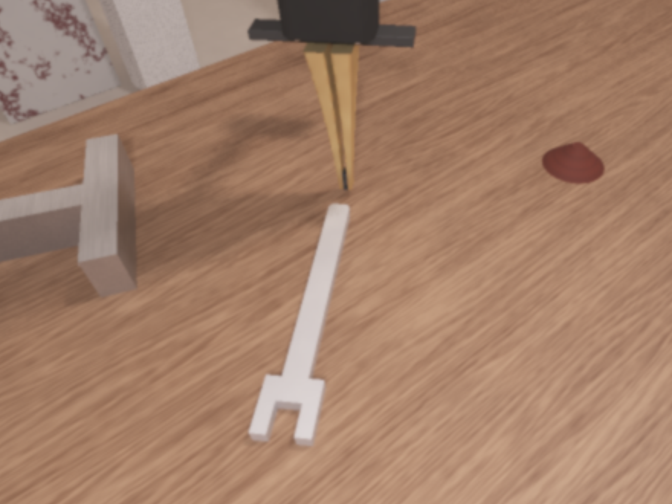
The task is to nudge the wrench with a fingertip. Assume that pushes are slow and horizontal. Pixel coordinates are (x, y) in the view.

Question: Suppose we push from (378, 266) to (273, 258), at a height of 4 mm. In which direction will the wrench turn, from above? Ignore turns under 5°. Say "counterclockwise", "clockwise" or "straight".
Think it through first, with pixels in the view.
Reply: In the view, it goes mostly left.
The center of mass is at (313, 314).
The push's line passes above the center of mass.
Pushing left, above the center of mass, turns it counterclockwise.
Answer: counterclockwise
